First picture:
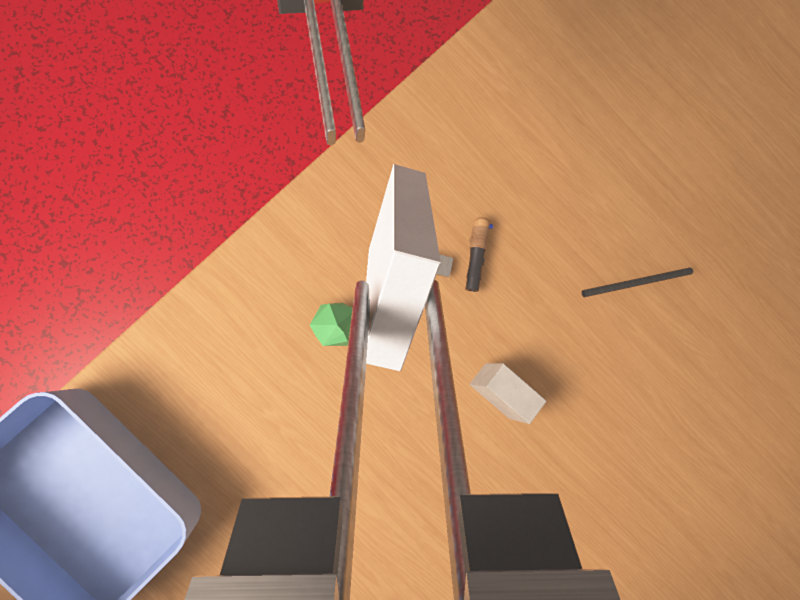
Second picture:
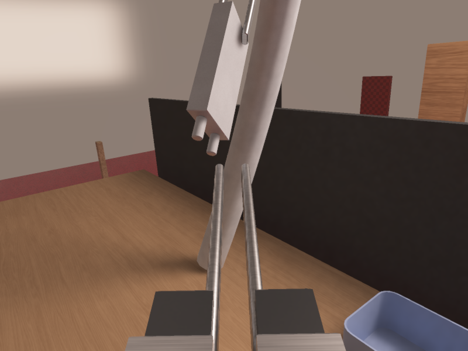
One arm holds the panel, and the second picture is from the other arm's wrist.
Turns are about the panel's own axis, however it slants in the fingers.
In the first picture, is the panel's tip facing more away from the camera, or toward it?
away
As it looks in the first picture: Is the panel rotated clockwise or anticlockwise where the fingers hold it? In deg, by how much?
clockwise, 17 degrees
